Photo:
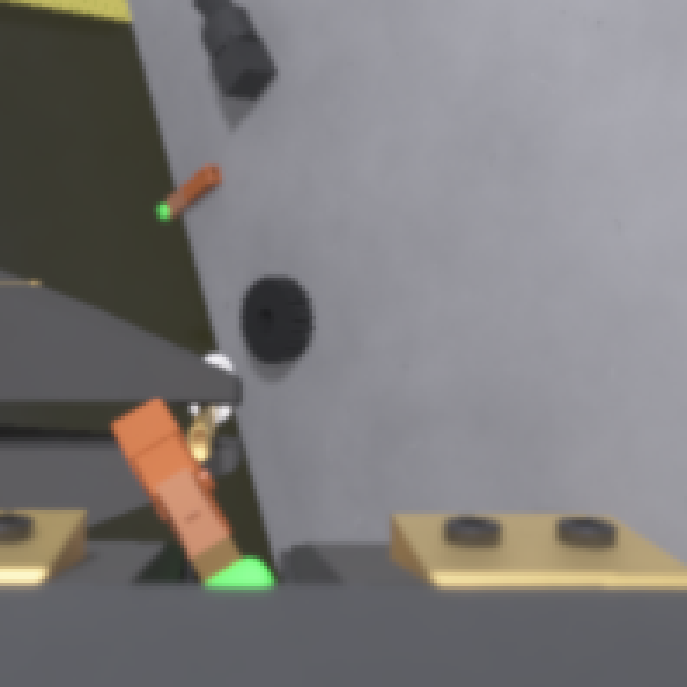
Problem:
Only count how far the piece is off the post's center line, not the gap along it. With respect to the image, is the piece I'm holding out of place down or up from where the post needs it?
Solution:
up
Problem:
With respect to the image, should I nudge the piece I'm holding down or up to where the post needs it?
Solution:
down
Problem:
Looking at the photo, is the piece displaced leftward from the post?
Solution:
Yes
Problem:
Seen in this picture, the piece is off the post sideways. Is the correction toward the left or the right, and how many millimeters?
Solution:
Toward the right, 7 mm
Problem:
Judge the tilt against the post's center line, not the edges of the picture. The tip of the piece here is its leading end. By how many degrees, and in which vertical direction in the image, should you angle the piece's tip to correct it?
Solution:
11° down
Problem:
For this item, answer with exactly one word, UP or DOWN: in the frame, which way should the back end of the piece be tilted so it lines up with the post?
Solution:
UP
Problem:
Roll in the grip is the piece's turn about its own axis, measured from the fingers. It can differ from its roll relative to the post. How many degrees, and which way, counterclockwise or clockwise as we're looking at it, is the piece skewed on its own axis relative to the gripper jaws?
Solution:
27 degrees counterclockwise
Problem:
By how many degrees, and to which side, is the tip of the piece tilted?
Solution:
16° to the left
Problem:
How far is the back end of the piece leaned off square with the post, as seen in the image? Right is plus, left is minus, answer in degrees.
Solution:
16°
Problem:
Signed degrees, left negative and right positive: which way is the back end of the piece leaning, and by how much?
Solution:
+16°
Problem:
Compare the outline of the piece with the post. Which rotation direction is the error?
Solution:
Counterclockwise
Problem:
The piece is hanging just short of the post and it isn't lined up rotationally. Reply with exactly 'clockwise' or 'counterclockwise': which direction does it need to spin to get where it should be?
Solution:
clockwise
